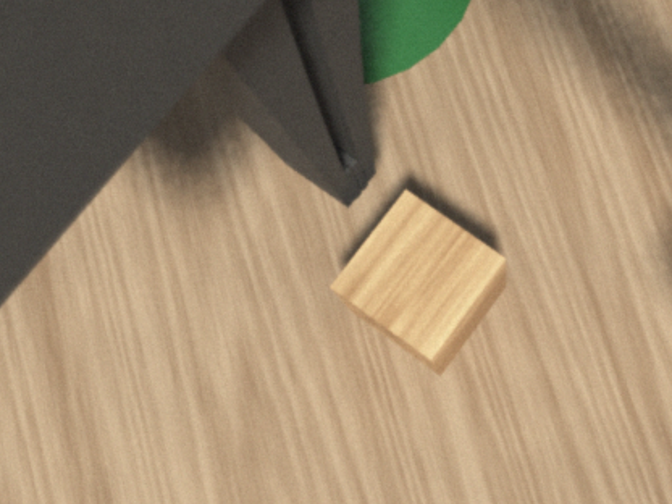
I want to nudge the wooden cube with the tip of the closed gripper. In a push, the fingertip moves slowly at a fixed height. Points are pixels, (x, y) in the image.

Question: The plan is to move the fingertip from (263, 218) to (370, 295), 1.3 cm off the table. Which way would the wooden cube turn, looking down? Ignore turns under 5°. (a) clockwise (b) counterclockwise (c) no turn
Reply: b
